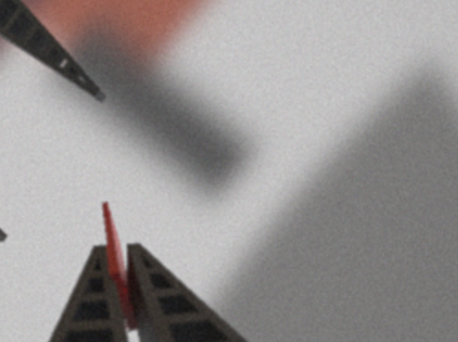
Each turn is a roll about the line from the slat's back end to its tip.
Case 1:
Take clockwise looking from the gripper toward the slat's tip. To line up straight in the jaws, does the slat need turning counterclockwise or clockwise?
Clockwise
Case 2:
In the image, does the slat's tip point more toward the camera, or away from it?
Away
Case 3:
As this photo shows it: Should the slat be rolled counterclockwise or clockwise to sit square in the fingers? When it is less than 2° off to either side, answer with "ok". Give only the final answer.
Clockwise
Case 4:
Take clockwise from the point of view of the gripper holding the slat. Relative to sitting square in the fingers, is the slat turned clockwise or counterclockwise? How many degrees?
15° counterclockwise
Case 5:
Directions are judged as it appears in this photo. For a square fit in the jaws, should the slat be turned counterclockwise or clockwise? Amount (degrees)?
15° clockwise
